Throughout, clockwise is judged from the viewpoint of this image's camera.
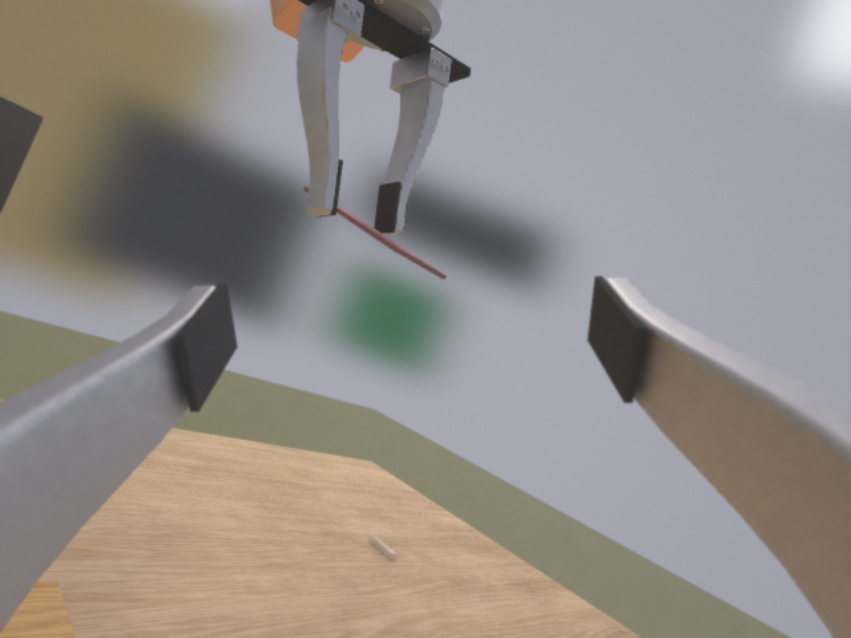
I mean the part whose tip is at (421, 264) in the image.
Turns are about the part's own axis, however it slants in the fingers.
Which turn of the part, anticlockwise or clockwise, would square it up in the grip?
anticlockwise
